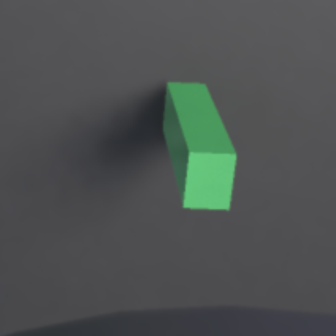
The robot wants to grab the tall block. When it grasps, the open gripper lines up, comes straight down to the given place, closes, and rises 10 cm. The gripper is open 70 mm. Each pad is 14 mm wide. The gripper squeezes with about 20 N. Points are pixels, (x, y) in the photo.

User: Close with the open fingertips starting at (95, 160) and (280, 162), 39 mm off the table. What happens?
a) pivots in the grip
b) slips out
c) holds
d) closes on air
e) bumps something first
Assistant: c
